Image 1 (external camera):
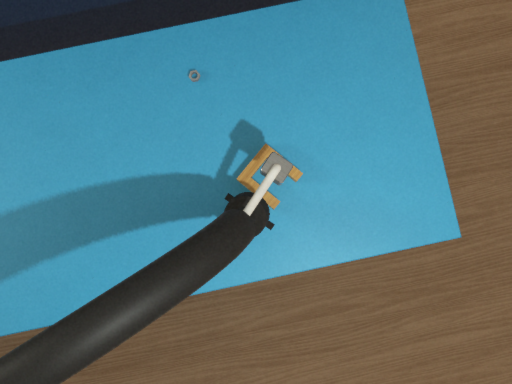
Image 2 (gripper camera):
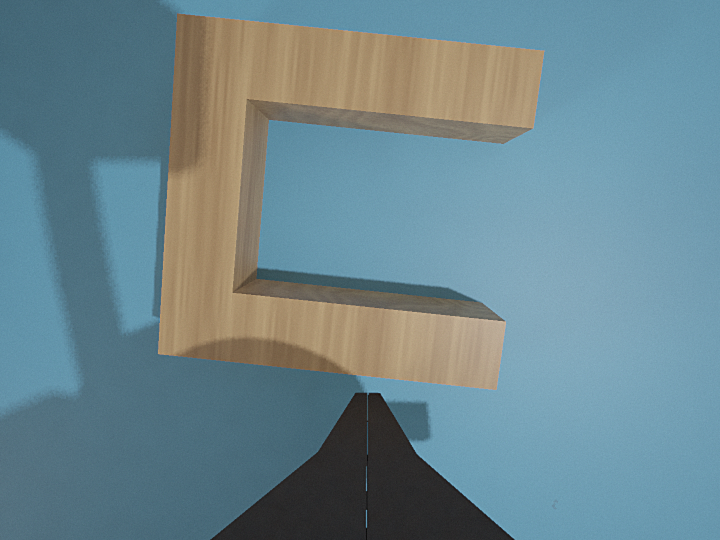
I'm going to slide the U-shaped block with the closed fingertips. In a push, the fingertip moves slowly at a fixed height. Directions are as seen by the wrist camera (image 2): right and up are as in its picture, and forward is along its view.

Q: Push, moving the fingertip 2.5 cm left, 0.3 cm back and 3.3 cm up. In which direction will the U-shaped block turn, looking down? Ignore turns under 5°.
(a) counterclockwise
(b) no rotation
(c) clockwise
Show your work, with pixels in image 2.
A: The push goes from (367, 409) to (276, 295).
In image 2, it goes mostly up.
The center of mass is at (318, 206).
The push's line passes left of the center of mass.
Pushing up, left of the center of mass, turns it clockwise.
Answer: c
